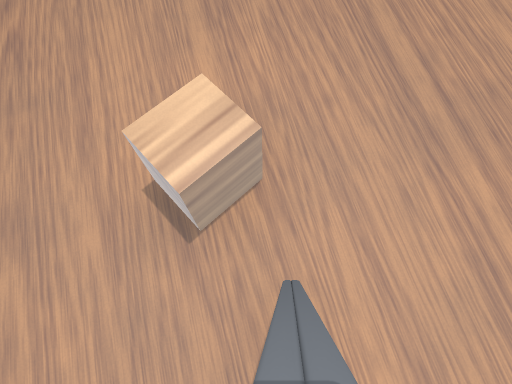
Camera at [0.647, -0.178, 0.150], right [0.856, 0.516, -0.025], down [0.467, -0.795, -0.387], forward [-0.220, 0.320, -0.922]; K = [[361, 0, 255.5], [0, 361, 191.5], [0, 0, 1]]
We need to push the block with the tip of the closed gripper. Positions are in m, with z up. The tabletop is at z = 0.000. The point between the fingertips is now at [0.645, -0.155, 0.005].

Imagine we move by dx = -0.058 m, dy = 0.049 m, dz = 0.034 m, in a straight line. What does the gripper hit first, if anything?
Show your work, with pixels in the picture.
Path of the gripper's tip: [290, 286] to [225, 82]
Height above the table: 0.005 m to 0.039 m
After 0.049 m, a finger hits the block at [244, 160].
Answer: The block
